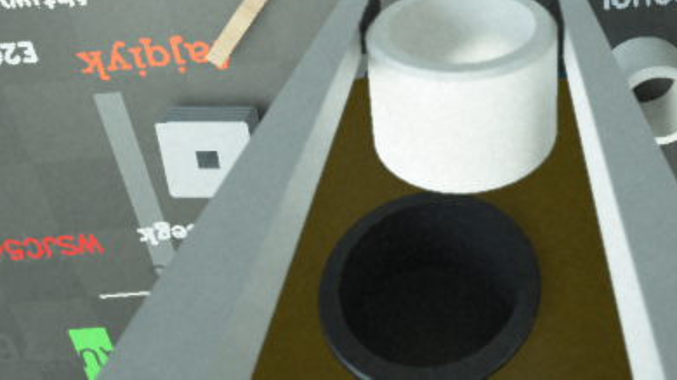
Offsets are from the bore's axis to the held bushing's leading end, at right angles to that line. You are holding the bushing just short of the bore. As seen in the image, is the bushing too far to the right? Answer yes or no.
Yes
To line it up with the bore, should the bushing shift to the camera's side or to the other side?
the other side
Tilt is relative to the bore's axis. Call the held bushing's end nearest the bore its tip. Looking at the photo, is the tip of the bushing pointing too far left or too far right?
It's pointing too far right.
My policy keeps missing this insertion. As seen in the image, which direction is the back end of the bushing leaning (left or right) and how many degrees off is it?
Left, 2 degrees
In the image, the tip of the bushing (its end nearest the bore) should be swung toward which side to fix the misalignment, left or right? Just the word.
left
